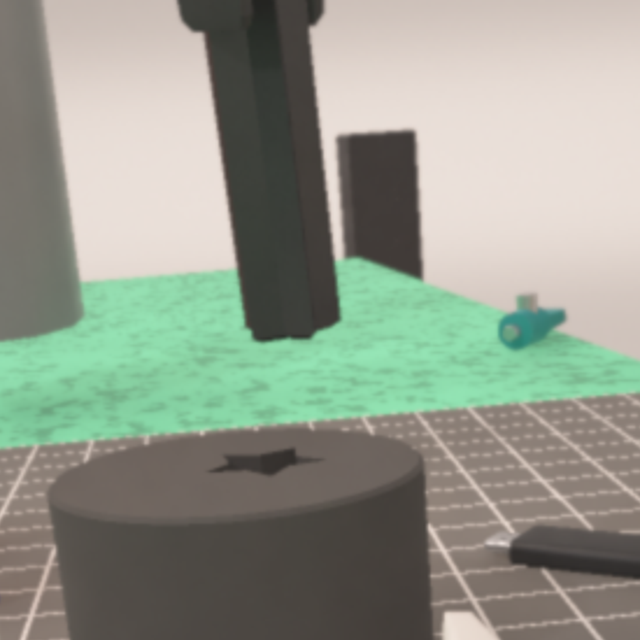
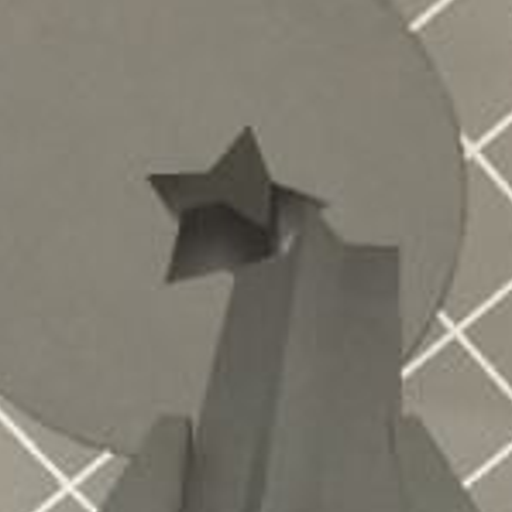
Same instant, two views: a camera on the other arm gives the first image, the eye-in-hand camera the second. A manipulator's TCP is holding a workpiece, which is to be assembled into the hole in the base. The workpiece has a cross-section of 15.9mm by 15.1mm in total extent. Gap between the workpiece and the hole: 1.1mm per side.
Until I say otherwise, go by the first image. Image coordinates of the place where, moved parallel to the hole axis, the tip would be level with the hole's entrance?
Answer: (301, 451)

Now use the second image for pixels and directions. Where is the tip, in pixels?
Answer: (322, 280)

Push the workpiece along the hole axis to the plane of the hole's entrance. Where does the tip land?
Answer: (311, 228)

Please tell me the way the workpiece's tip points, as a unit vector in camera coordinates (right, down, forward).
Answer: [0.05, -0.22, 0.97]

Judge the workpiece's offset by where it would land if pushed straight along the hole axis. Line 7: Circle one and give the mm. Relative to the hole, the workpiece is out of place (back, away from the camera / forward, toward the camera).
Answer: Back, away from the camera, 2 mm

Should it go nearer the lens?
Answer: Yes

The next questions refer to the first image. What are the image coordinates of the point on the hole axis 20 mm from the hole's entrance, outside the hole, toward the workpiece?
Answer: (252, 335)

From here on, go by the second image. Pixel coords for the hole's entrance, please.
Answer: (233, 218)

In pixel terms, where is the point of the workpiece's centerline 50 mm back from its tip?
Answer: (299, 490)

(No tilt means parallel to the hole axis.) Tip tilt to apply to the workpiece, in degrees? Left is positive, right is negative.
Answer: +5°

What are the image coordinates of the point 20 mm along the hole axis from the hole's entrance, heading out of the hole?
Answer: (236, 271)

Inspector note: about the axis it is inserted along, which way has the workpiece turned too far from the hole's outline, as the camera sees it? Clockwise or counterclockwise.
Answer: counterclockwise

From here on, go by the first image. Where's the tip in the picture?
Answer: (291, 333)

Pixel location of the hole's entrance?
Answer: (264, 462)
